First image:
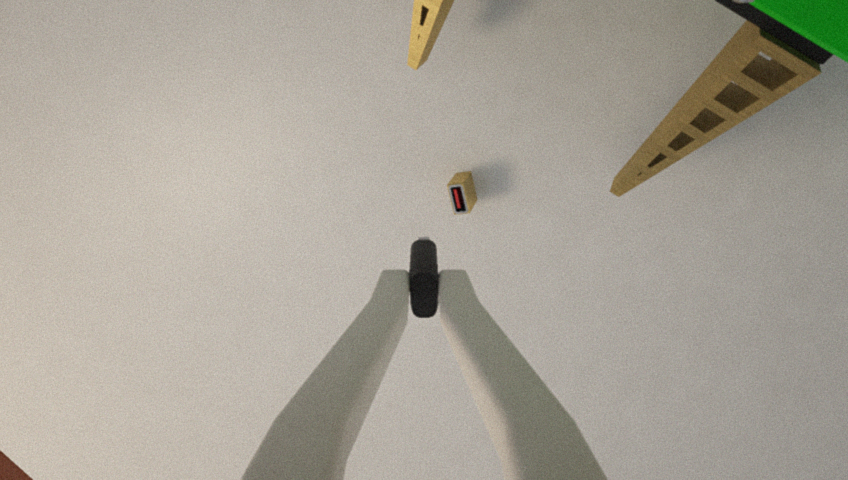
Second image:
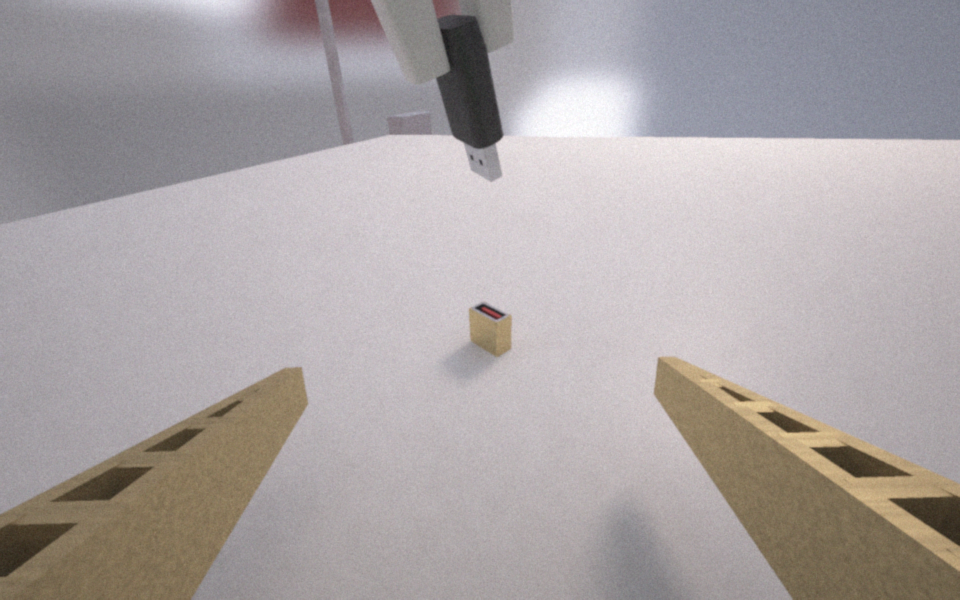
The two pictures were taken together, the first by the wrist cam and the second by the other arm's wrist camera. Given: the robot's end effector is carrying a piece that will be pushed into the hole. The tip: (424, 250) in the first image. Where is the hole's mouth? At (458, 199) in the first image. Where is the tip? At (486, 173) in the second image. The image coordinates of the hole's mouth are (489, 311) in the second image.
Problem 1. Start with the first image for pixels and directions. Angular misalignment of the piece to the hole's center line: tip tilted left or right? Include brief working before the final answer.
Tip at (424, 250)
30 mm back along its center line: (424, 282)
If it were straight, that would be at (396, 292)
The difference has a component of 26.0 px right
At about 2.79 px/mm, that's 26.0 / 2.79 = 9.3 mm
Its rear end leans asin(9.3 / 30) = 18° that way, so its tip points left
Answer: Left

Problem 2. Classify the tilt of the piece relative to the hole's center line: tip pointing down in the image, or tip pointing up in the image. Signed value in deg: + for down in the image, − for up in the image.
9

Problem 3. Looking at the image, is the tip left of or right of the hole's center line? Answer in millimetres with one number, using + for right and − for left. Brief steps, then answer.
Tip at (424, 250), hole at (458, 199)
Gap along the axis ≈ 50.7 mm
Pushed straight in, it lands at (458, 199)
Its miss has a component of 0.3 px left
Scale that way ≈ 2.07 px/mm
Offset = 0.3 / 2.07 = 0.1 mm
Answer: -0.1

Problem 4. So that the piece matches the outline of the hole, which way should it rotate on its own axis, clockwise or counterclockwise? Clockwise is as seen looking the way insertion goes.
Counterclockwise

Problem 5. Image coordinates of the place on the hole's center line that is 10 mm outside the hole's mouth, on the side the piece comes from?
(452, 208)

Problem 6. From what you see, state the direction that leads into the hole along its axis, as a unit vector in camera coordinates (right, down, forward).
[0.32, -0.46, 0.83]

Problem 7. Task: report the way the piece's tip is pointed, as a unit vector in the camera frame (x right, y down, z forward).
[0.00, -0.34, 0.94]

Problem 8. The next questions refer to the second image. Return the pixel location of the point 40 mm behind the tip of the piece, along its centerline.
(450, 24)

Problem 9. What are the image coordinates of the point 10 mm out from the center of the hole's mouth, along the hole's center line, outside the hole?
(489, 288)

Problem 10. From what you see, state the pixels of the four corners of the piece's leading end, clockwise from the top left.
(470, 171), (482, 164), (503, 176), (491, 182)

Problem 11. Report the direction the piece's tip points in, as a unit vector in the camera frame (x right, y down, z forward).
[0.23, 0.67, 0.71]

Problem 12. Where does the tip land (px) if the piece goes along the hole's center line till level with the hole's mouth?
(490, 311)
